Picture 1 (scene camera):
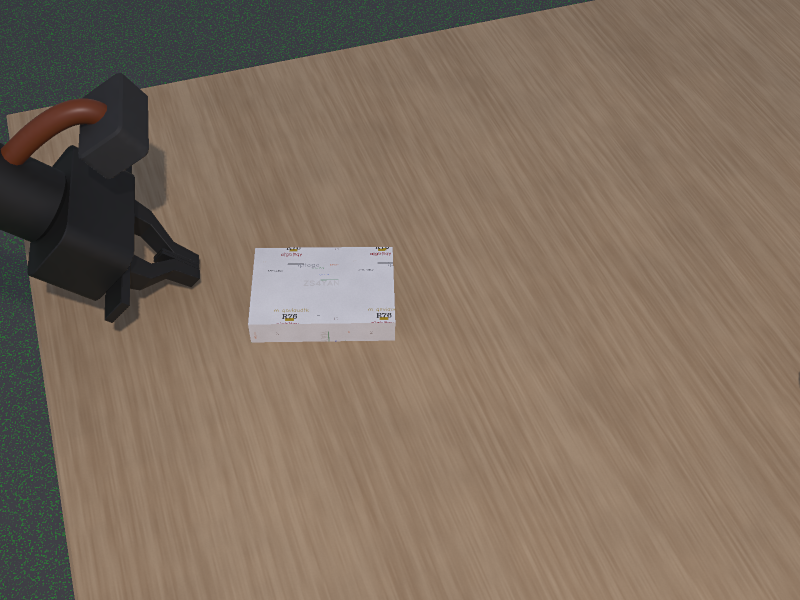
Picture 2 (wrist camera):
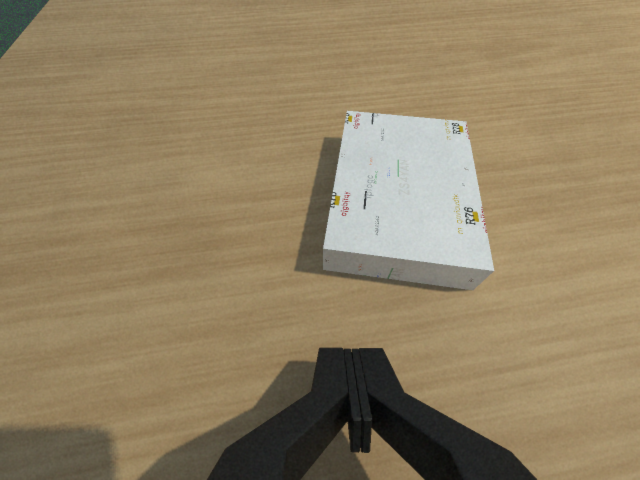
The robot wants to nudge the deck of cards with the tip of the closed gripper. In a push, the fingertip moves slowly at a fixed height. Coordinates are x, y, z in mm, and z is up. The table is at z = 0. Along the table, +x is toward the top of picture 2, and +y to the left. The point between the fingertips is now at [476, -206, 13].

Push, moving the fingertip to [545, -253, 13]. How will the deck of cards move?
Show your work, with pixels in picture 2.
The push goes from [350, 361] to [444, 204].
In picture 2, it goes mostly up.
The center of mass is at [401, 188]. Projected to the push's height, it's at [403, 183].
The push's line passes right of the center of mass.
Pushing up, right of the center of mass, turns it counterclockwise.
Answer: It slides, and turns counterclockwise by about 20° (seen from above).

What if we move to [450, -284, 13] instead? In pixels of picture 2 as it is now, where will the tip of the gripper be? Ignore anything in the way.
[626, 456]

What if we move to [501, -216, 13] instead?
[374, 293]
